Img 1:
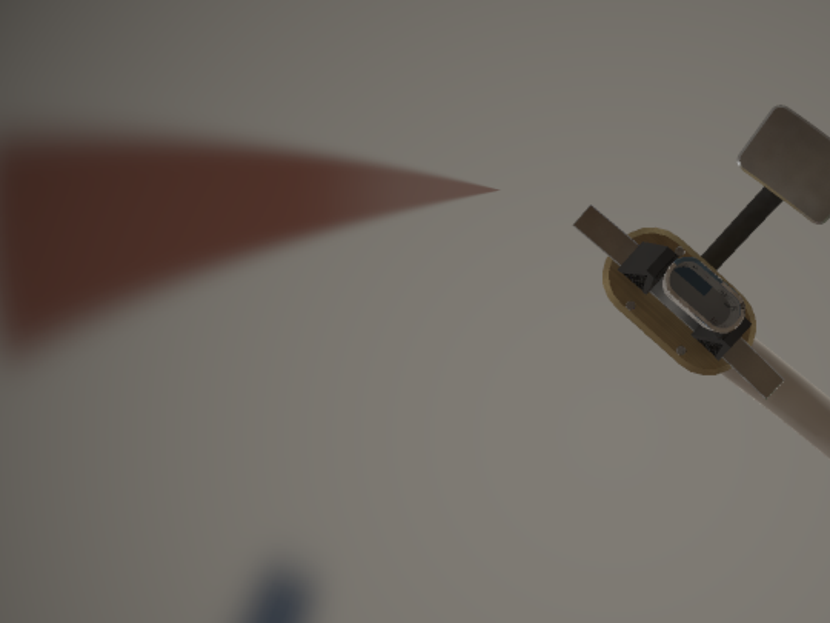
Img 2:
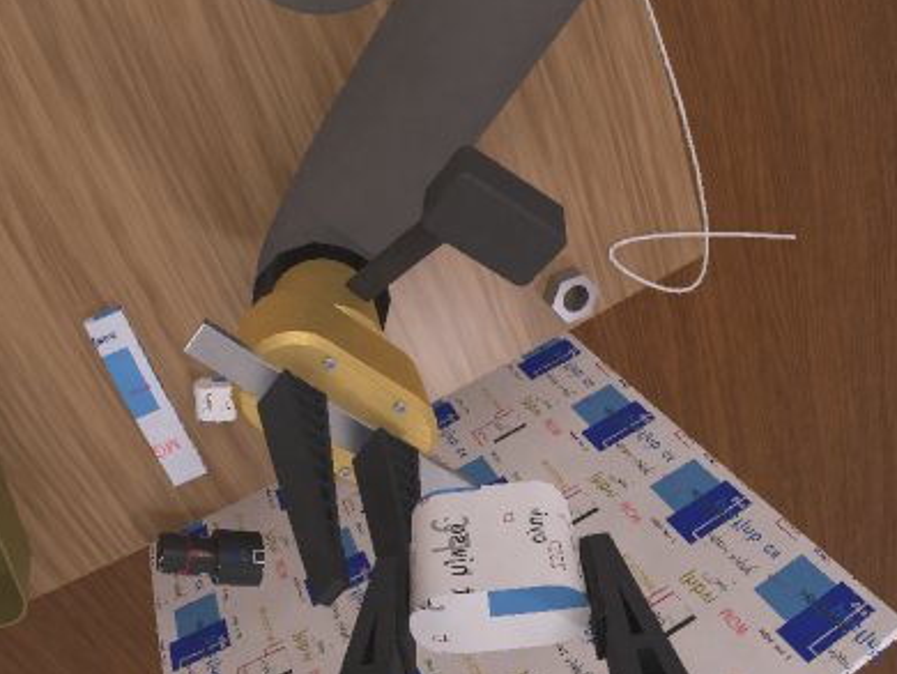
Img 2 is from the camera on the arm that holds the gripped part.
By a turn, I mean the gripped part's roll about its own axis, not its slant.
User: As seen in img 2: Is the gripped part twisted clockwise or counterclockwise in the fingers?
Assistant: clockwise
